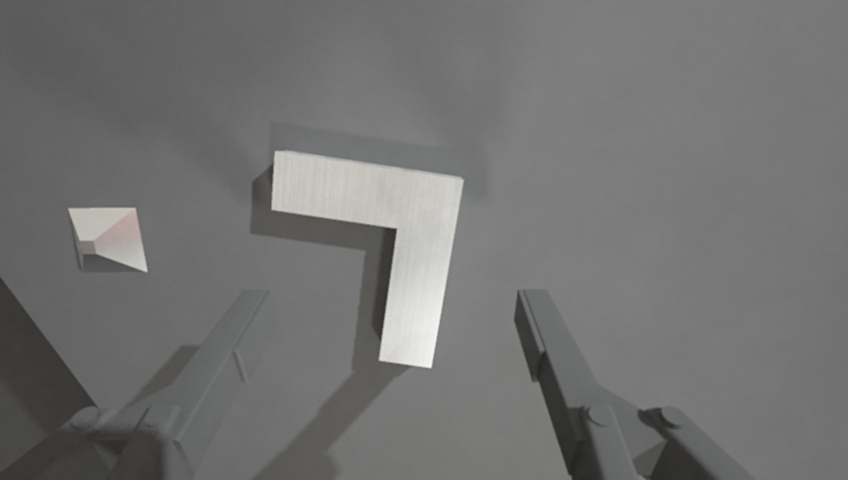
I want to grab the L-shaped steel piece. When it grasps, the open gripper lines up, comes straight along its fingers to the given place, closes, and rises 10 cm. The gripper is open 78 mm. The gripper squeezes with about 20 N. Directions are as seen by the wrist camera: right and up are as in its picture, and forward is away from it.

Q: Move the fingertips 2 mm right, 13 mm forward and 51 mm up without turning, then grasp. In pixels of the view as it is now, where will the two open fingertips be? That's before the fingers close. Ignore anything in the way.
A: [296, 158] and [513, 157]

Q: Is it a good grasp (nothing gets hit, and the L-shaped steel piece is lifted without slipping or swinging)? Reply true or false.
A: false

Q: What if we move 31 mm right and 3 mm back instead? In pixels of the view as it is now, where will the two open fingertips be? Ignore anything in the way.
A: [370, 306] and [616, 306]

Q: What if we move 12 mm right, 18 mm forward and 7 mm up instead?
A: [326, 278] and [536, 277]

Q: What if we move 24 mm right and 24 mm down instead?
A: [350, 377] and [589, 377]

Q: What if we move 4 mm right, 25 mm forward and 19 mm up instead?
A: [311, 246] and [510, 246]

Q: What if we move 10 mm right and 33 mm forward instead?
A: [330, 291] and [520, 291]

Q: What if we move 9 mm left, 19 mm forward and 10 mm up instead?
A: [271, 269] and [479, 268]
